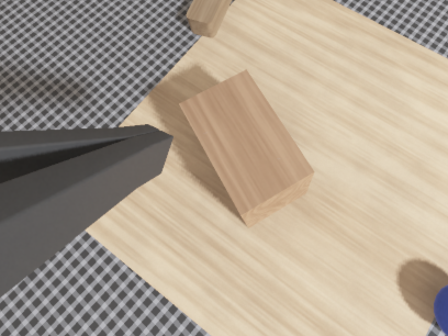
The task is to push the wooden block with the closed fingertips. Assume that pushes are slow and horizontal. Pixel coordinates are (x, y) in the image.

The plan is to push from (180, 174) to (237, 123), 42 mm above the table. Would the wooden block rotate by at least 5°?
Yes
